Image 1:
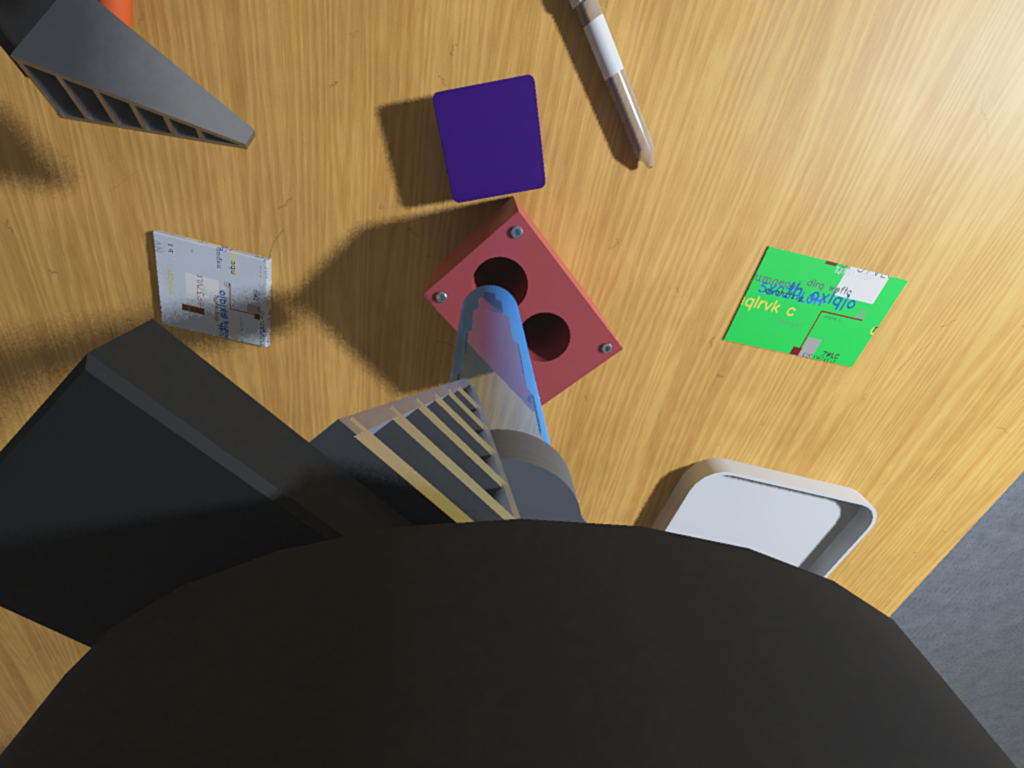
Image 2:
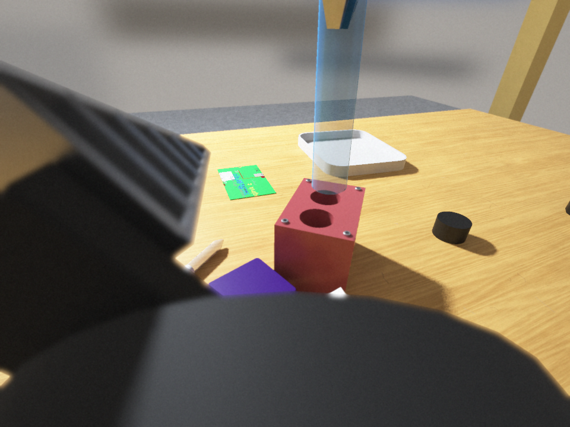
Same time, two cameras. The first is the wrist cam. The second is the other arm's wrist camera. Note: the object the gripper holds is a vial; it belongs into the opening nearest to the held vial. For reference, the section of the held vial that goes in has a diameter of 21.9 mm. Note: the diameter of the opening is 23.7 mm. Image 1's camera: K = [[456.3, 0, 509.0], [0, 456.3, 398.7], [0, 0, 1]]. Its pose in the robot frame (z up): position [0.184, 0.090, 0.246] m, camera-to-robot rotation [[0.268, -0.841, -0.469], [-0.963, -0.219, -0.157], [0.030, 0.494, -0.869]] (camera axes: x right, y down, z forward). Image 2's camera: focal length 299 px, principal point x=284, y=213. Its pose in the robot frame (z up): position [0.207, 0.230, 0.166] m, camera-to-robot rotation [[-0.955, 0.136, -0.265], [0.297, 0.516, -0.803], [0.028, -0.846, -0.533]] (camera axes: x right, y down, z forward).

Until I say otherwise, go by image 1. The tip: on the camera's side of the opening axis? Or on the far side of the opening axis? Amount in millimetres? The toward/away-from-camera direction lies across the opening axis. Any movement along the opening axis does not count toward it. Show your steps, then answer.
Image 1: tip at x=489, y=313, opening at x=499, y=285
Image 2: tip at x=329, y=187, opening at x=316, y=217
Let g be the gap along the axis, d the offset away from image 1's camera, and s the offset to the right in image 1
s ≈ -4.2 mm
In image 1 it looks 10.1 mm out along the axis: 0.27 g + 0.96 d + 0.04 s = 10.1
In image 2 it looks 20.1 mm out along the axis: 0.84 g + 0.35 d + 0.41 s = 20.1
Solving: g = 24.4 mm, d = 3.8 mm
Answer: Far side, 3.8 mm

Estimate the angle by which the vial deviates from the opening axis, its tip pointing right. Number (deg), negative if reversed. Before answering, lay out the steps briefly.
Tip at x=489, y=313
50 mm back along its center line: x=492, y=366
If it were straight, that would be at x=488, y=372
The difference has a component of 3.9 px right
At about 3.55 px/mm, that's 3.9 / 3.55 = 1.1 mm
Its rear end leans asin(1.1 / 50) = 1° that way, so its tip points left
Answer: -1

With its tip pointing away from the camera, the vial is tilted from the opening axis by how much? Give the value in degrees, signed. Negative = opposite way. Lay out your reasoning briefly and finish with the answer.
If it were straight, the vial would be seen about 19° from end-on
It's seen about 17° from end-on
Its rear end leans 19 - 17 = 2° towards the camera, so its tip points away from the camera
Answer: 2
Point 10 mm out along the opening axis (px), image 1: x=500, y=292
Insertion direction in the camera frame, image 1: [-0.03, -0.49, 0.87]
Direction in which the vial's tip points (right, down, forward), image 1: [-0.05, -0.46, 0.88]
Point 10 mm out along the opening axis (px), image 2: x=318, y=205
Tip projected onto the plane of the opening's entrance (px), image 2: x=325, y=219
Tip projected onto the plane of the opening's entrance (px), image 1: x=490, y=294

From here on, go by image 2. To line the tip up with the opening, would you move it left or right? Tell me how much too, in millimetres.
Left, 5.7 mm

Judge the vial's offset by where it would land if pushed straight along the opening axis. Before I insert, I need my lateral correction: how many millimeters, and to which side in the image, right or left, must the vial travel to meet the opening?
5.7 mm, left
